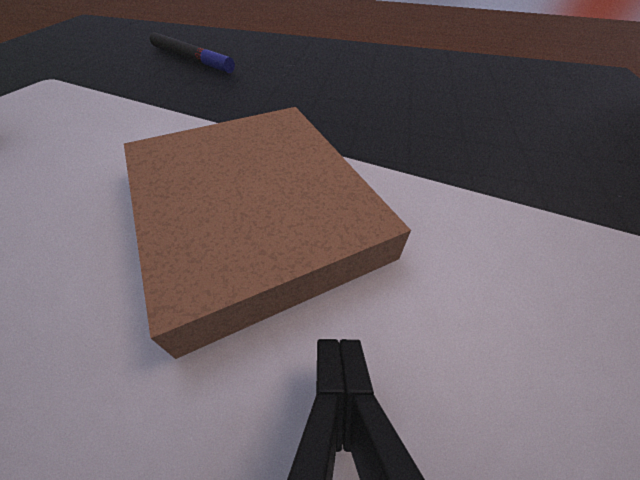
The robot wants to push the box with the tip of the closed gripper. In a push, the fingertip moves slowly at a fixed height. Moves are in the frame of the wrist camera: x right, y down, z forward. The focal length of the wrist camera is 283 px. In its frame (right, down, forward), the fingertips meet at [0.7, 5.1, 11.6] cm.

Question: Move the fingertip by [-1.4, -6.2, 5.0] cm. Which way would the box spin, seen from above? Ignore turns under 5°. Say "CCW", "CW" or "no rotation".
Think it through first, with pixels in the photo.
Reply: The push goes from [337, 364] to [308, 220].
In the photo, it goes mostly up.
The center of mass is at [252, 197].
The push's line passes right of the center of mass.
Pushing up, right of the center of mass, turns it counterclockwise.
Answer: CCW

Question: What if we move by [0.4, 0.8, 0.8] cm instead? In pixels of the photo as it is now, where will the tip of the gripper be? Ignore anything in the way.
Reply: [346, 373]
